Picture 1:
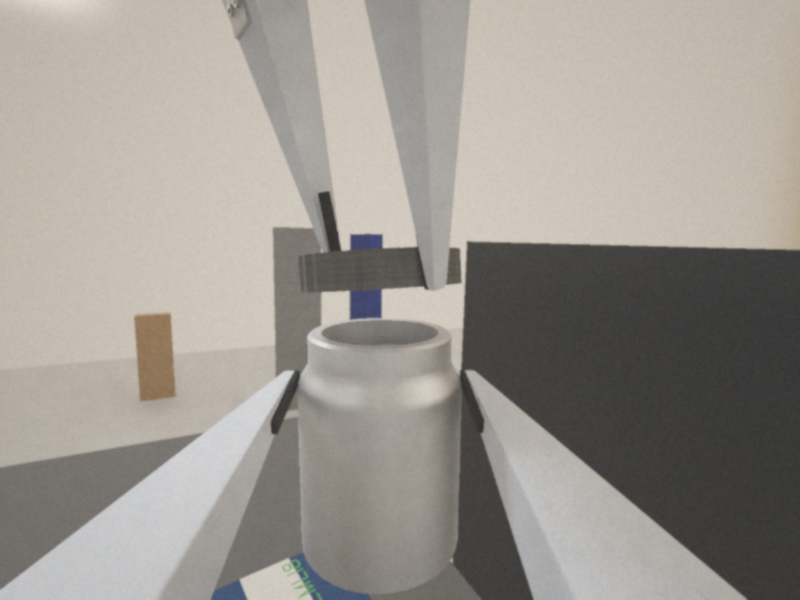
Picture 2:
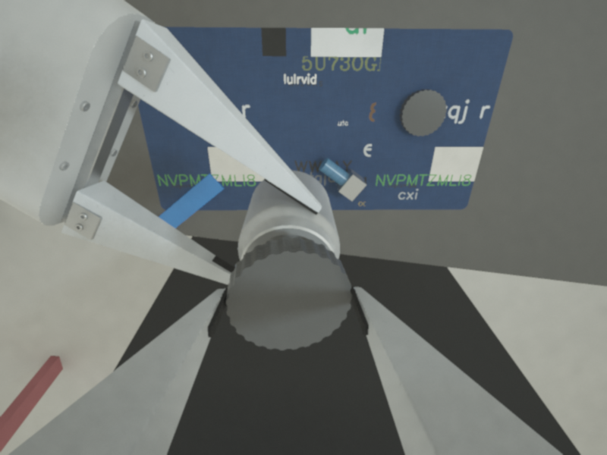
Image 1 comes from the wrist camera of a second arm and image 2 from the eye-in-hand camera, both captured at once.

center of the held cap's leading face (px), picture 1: (380, 287)
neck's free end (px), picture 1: (380, 331)
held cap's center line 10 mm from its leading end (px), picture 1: (379, 260)
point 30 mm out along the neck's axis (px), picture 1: (380, 250)
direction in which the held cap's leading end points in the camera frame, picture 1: [0.06, 1.00, 0.05]
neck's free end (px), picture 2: (288, 269)
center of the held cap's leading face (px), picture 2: (288, 288)
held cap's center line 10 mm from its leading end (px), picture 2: (290, 301)
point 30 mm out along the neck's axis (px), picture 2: (287, 306)
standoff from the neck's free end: 16.5 mm
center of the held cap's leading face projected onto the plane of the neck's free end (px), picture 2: (288, 269)
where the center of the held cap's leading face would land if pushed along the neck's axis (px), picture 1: (380, 331)
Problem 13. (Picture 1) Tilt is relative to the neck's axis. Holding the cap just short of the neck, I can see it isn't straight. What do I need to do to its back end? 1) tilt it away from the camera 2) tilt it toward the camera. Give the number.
2
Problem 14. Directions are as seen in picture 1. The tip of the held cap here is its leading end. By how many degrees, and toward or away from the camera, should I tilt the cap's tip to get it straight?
5 degrees, away from the camera.
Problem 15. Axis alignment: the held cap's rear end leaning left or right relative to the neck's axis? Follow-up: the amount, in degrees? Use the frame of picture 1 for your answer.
left, 3°
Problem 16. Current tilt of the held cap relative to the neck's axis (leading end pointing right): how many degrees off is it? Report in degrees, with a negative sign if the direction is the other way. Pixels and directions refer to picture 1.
3
